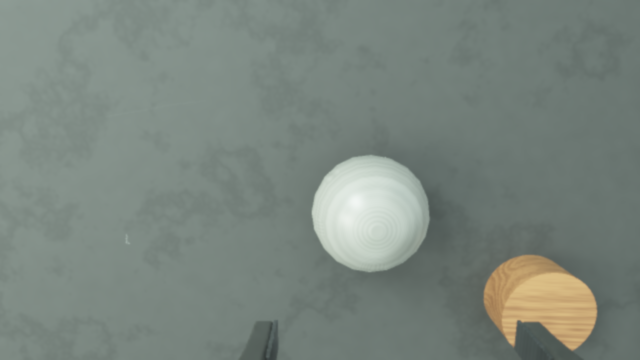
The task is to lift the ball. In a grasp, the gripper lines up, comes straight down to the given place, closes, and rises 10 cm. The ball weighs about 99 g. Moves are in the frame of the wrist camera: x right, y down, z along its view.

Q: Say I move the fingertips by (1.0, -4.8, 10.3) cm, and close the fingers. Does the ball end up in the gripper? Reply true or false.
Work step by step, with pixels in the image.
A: Open fingertips: (316, 175) and (440, 175)
Their height above the table: 4.5 cm
Way in: clear.
The fingers overlap it by 1.6 cm from their tips.
They meet a corner or a slope.
That's too steep for friction to hold.
Answer: false

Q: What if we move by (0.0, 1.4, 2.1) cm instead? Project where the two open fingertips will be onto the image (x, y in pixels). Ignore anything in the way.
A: (284, 352) and (485, 352)

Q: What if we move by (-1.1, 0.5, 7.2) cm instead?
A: (271, 284) and (416, 284)

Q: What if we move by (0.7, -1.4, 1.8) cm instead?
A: (304, 272) and (508, 272)

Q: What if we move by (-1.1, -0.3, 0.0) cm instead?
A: (240, 324) and (476, 325)
